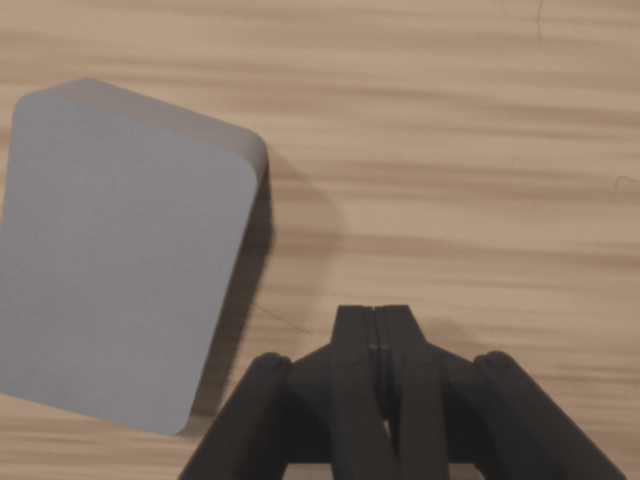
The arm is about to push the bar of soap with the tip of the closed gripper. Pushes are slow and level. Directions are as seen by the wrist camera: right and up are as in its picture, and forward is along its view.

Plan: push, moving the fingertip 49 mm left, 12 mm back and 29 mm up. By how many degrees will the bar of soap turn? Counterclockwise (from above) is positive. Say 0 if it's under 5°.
29

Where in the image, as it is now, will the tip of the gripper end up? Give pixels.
(163, 222)
